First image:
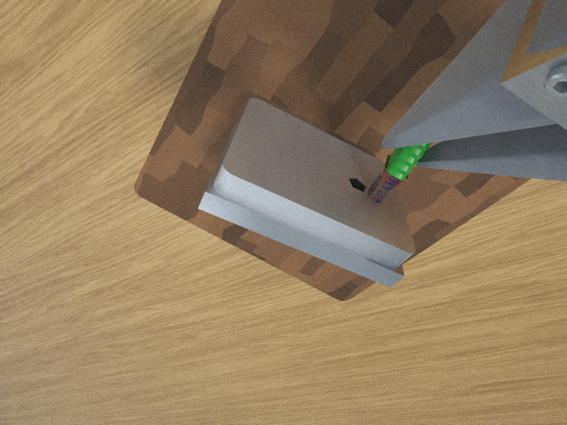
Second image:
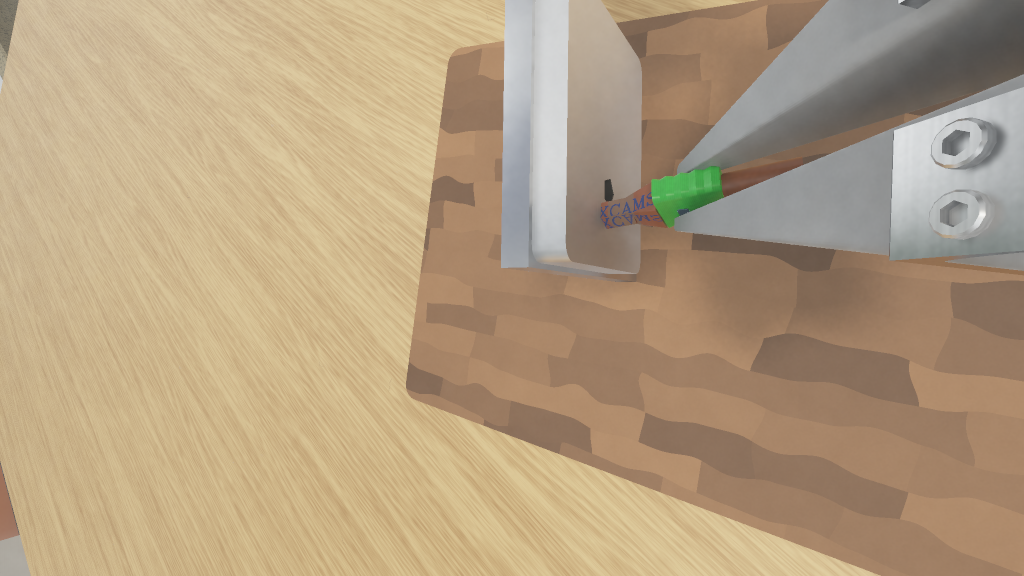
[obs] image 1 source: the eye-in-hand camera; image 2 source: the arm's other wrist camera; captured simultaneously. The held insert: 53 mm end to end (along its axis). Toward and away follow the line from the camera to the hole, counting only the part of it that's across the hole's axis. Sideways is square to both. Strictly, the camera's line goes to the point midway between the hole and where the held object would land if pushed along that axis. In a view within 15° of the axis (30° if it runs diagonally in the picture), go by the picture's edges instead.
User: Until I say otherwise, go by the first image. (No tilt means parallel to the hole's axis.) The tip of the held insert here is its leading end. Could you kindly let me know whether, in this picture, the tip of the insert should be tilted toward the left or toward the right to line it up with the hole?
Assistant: The tip should be tilted toward the left.
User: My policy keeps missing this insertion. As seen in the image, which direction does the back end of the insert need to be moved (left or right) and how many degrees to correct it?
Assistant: Right, 5 degrees
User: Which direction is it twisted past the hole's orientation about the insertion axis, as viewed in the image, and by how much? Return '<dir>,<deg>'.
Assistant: clockwise,16
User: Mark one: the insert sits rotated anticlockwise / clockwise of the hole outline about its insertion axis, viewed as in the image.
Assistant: clockwise
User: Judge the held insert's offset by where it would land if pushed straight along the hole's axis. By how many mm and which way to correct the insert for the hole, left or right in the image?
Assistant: 9.6 mm left
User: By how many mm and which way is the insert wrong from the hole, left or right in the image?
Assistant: 9.6 mm right
